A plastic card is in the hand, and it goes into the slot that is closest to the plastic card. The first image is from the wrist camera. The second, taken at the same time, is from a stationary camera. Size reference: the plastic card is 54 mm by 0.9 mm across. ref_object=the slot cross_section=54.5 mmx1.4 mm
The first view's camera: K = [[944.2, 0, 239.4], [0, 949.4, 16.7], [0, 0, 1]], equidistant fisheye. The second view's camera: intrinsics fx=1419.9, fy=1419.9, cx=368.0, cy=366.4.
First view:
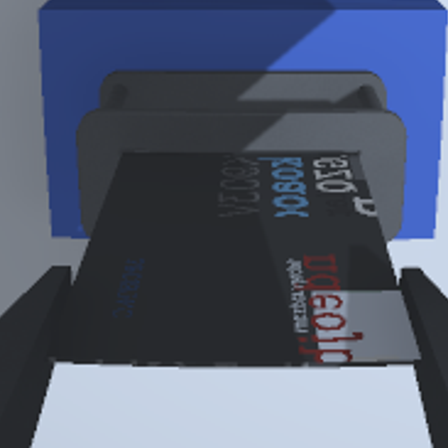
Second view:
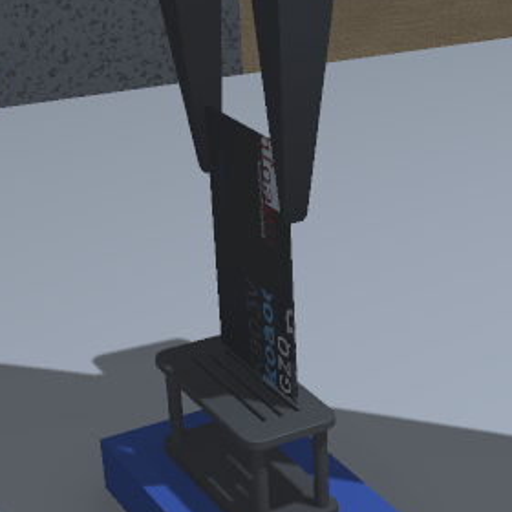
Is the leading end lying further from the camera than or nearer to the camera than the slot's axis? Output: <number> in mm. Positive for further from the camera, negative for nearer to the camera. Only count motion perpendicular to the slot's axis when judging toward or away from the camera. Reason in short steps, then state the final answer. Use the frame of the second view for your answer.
The second view: leading end at (258, 372), slot at (258, 377)
The first view: leading end at (239, 158), slot at (239, 154)
Let g be the gap along the axis, d the offset away from the second view's camera, and s the offset to the right in the second view
s ≈ 0.0 mm
In the second view it looks 1.9 mm out along the axis: 0.89 g + 0.46 d = 1.9
In the first view it looks 0.1 mm across the axis (right is positive): -0.91 d + 0.41 s = 0.1
Solving: g = 2.2 mm, d = -0.1 mm
Answer: -0.1

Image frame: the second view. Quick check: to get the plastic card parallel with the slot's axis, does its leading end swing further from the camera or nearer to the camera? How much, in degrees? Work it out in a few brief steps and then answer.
If it were straight, the plastic card would be seen about 63° from end-on
It's seen about 63° from end-on
Its tail end leans 63 - 63 = 0°
Answer: 0 deg
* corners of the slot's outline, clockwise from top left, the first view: (125, 151), (354, 151), (354, 157), (125, 156)
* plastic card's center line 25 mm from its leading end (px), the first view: (238, 201)
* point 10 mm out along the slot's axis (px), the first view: (239, 170)
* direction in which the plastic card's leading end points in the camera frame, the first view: [0.01, -0.20, 0.98]
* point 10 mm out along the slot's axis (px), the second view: (257, 351)
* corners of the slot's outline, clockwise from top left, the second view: (222, 349), (225, 348), (298, 408), (294, 409)
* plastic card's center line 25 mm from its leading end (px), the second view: (254, 304)
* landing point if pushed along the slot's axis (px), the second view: (258, 377)
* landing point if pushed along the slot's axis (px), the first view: (239, 155)
